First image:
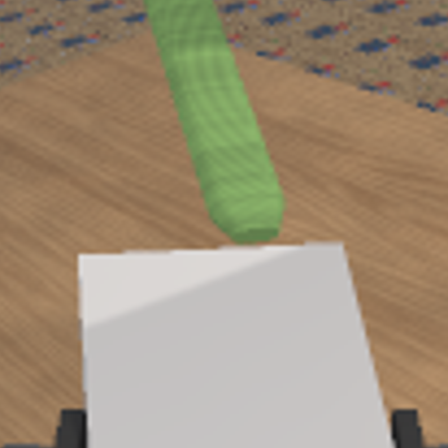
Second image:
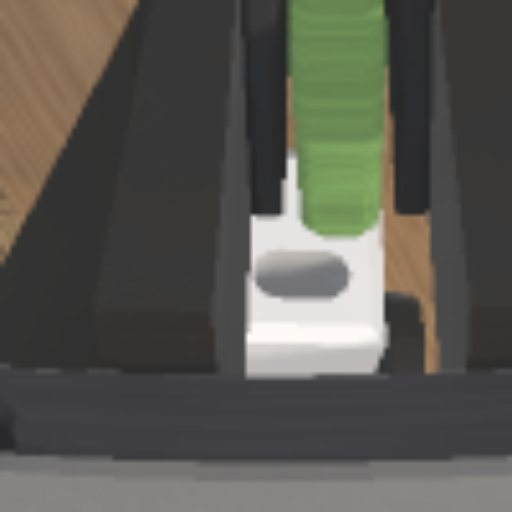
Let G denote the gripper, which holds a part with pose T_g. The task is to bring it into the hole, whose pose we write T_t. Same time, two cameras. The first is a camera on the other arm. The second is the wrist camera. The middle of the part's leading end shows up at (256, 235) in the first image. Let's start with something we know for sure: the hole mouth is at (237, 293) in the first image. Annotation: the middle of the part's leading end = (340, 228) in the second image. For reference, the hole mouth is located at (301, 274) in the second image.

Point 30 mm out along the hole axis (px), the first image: (207, 111)
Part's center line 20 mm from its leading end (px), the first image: (214, 111)
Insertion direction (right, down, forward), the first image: [0.12, 0.57, -0.81]
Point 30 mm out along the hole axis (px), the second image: (330, 160)
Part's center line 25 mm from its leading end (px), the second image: (338, 142)
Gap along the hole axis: 1.01 cm
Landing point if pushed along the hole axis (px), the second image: (329, 263)
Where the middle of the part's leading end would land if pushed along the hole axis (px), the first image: (268, 302)
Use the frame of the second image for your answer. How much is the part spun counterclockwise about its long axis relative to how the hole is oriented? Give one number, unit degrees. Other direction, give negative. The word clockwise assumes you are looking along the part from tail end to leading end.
-1
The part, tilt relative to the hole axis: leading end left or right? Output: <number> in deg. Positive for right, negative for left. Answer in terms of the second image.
6
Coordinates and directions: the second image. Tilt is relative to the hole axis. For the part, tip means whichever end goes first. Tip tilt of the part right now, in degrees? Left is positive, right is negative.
-6°
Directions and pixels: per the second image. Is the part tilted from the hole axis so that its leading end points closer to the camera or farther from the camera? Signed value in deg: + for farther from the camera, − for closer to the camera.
6
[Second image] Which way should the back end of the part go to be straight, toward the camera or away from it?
Away from the camera, by 6°.
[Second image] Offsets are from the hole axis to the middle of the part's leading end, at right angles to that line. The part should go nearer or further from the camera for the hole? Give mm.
Nearer, 2.3 mm.
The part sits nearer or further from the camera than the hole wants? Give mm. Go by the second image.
Further, 2.3 mm.
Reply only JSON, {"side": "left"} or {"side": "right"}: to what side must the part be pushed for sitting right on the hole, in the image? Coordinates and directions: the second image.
{"side": "left"}
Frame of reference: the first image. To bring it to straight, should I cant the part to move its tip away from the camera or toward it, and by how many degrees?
Tip toward the camera, 6°
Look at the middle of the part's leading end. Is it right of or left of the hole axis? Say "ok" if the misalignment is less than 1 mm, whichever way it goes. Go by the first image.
Right
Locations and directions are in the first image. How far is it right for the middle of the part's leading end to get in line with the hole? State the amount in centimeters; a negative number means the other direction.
-0.29
